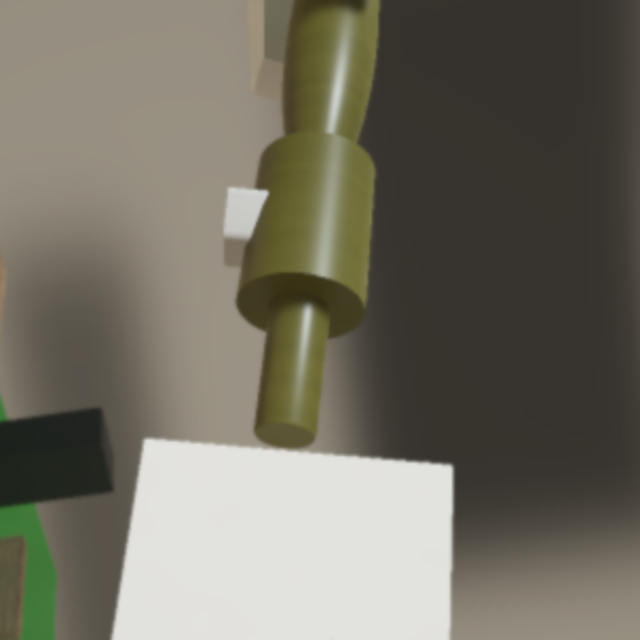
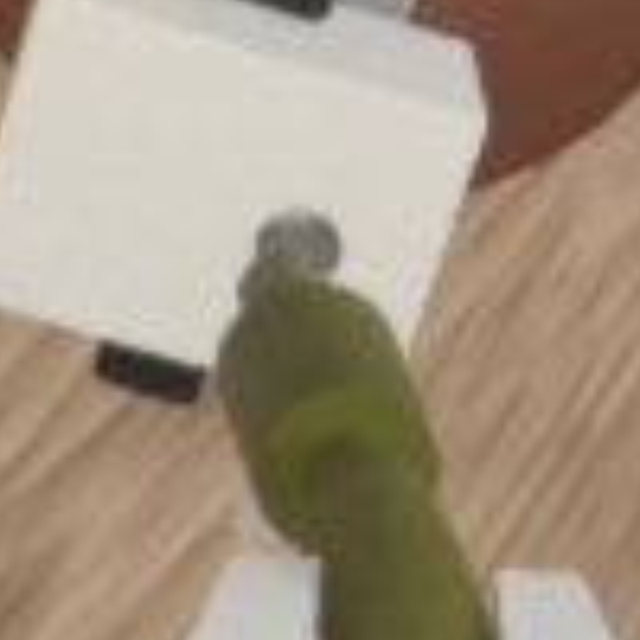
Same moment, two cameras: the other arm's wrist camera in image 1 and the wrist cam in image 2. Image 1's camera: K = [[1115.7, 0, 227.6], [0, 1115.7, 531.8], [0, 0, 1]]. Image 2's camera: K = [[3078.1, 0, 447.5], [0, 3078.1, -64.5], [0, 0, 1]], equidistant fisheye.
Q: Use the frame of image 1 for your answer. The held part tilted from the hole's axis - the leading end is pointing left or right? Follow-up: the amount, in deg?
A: 1 degree left
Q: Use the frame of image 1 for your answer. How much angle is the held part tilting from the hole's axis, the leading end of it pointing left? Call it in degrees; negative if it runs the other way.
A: 1
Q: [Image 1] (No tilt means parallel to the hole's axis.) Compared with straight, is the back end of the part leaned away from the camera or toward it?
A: Toward the camera
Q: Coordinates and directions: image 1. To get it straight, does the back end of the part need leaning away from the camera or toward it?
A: Away from the camera
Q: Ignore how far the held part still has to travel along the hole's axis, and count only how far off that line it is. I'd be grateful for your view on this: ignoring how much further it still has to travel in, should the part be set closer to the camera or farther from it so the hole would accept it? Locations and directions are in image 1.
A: closer
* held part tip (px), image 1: [284, 436]
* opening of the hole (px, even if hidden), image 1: [278, 509]
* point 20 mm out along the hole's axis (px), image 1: [298, 302]
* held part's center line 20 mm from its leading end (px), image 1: [309, 226]
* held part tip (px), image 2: [277, 288]
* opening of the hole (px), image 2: [297, 249]
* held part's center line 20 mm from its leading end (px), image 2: [329, 427]
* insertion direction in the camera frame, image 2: [-0.07, -0.27, 0.96]
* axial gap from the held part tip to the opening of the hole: 7 mm
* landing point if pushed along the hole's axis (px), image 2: [276, 244]
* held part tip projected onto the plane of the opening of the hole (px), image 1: [276, 518]
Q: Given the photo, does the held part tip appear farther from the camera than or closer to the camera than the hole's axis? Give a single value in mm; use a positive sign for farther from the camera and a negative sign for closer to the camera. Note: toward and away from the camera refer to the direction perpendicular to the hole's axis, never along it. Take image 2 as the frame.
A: 0
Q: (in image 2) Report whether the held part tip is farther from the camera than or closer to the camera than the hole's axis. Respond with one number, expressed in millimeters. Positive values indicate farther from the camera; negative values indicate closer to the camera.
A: 0
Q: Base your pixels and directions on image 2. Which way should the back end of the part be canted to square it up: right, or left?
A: It should be canted left.
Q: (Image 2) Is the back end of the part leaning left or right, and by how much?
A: Right, 7°
